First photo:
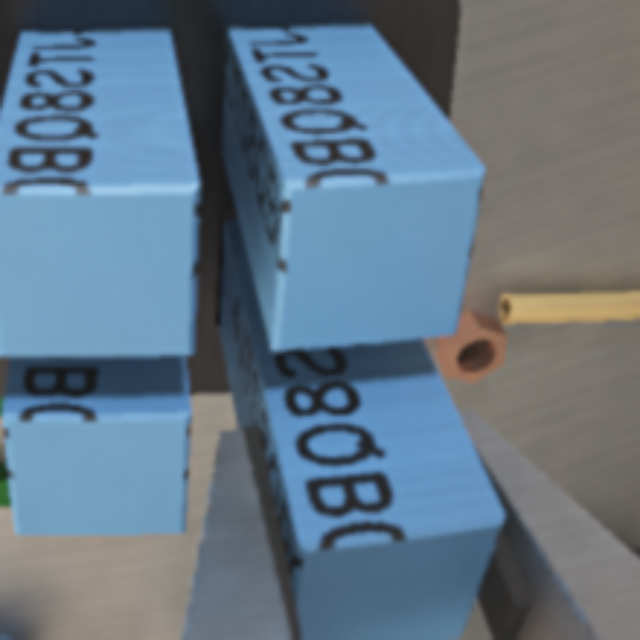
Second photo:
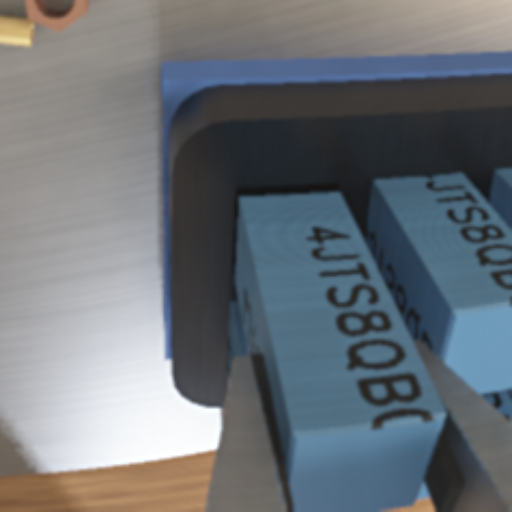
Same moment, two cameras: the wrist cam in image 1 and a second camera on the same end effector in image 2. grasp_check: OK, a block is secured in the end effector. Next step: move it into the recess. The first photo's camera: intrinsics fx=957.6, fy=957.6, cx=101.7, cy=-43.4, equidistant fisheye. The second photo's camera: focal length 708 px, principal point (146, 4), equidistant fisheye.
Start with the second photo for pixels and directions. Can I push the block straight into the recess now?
Yes. It's lined up and straight, so push it straight in.
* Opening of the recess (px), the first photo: (286, 266)
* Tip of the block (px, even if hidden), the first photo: (288, 271)
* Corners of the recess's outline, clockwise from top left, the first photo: (220, 210), (360, 203), (346, 317), (215, 325)
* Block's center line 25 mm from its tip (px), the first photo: (322, 377)
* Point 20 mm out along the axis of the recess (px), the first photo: (311, 347)
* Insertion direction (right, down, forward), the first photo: [0.00, -0.25, 0.97]
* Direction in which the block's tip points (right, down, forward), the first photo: [0.00, -0.25, 0.97]
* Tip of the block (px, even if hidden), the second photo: (286, 236)
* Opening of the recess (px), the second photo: (284, 230)
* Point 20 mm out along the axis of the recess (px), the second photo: (303, 288)
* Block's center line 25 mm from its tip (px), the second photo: (310, 313)
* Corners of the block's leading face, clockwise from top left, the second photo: (241, 198), (335, 193), (327, 271), (238, 276)
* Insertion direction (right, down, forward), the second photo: [0.00, -0.23, 0.97]
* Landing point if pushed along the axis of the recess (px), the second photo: (284, 231)
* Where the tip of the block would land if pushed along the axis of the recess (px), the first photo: (286, 264)
